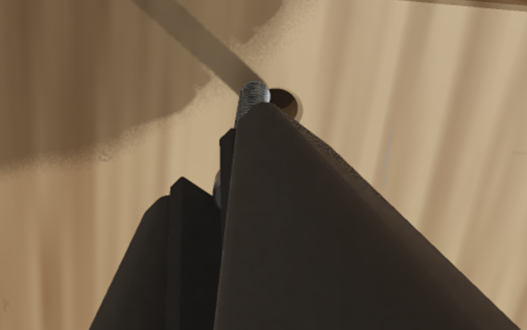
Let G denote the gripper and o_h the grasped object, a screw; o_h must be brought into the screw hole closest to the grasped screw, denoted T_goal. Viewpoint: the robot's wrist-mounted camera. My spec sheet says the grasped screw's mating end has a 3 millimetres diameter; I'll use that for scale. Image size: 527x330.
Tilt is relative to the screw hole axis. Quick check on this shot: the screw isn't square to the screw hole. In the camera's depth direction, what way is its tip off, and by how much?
Away from the camera, 4°

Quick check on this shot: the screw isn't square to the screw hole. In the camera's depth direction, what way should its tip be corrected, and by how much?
Toward the camera, 4°

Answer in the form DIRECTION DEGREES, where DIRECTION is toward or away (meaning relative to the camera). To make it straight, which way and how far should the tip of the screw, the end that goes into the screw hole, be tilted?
toward 4

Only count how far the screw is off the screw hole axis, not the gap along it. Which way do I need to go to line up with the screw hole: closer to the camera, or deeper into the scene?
Deeper into the scene.

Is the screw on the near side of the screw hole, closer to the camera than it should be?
Yes

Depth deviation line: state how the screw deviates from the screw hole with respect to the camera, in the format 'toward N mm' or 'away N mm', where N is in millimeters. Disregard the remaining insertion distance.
toward 2.2 mm

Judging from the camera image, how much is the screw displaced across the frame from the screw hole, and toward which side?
1.9 mm toward the left

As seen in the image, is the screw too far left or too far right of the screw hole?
Too far left

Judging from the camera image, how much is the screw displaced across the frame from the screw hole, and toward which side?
1.9 mm toward the left

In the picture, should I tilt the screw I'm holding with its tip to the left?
Yes

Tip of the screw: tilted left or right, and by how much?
Right by 4°
